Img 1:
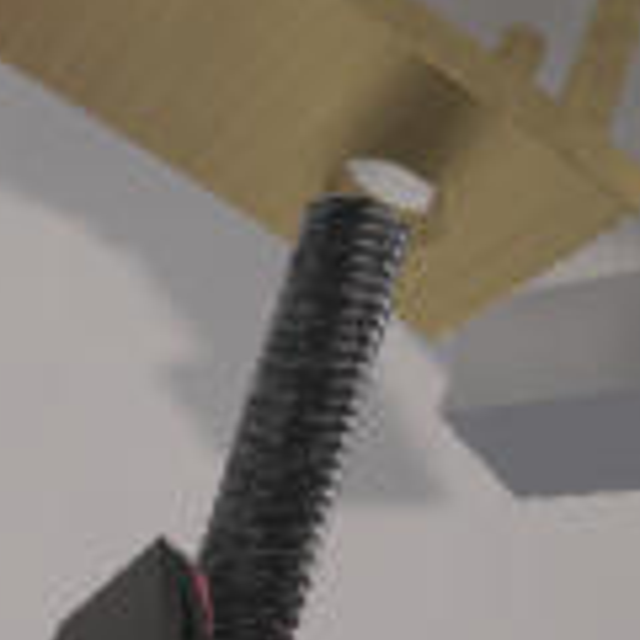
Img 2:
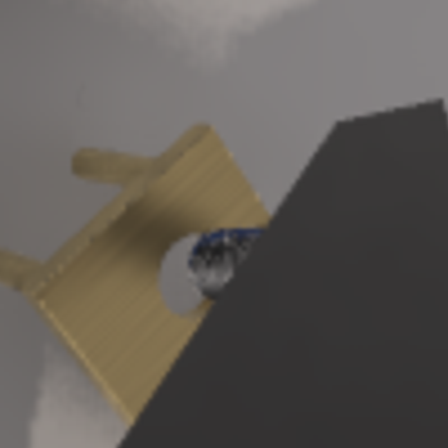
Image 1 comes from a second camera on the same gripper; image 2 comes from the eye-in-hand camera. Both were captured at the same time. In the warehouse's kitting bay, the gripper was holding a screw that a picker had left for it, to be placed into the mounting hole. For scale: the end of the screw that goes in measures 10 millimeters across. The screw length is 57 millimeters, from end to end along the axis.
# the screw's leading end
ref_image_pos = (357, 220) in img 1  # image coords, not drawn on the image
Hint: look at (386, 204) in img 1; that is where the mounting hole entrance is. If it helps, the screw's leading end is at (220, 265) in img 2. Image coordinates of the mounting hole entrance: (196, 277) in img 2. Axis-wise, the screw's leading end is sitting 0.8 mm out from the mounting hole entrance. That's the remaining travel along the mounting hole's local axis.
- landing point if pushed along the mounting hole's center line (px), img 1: (360, 214)
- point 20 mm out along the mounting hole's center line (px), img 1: (304, 383)
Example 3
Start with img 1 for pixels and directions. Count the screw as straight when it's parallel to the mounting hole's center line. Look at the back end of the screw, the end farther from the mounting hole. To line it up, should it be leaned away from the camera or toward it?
Toward it
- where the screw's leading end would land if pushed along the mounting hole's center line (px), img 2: (216, 264)
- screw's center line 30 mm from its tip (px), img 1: (268, 524)
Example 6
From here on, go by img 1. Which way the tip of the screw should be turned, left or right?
It should be turned to the right.
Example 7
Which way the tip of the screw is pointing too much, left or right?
It points too much to the left.
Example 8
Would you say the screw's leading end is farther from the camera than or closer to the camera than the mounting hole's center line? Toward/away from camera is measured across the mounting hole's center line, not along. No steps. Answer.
farther
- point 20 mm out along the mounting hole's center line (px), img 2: (283, 300)
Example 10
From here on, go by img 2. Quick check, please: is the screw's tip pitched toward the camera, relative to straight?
No
